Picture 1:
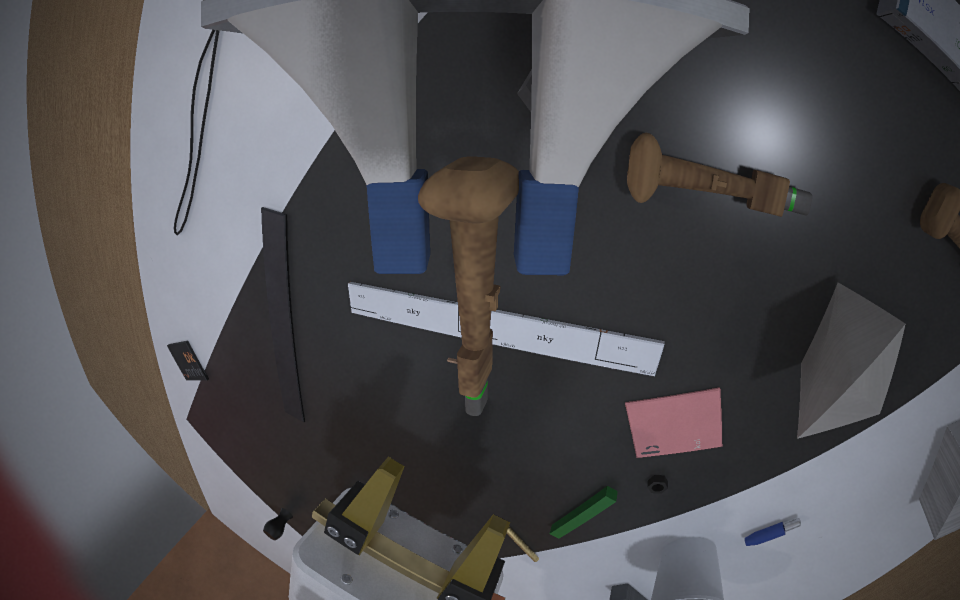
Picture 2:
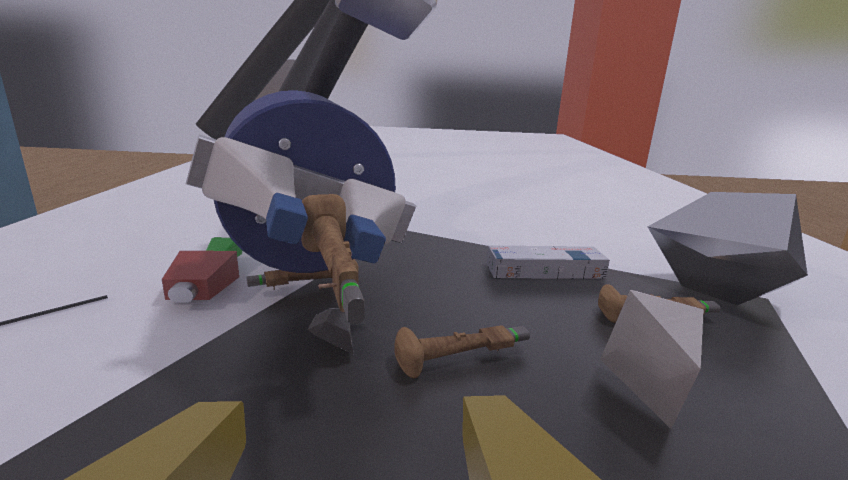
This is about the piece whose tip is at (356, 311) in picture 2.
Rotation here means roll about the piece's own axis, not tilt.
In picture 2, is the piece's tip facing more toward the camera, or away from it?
toward
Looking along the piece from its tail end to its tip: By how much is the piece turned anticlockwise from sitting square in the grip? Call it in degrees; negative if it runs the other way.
-20
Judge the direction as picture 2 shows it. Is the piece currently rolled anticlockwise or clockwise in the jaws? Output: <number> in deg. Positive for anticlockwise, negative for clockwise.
+20
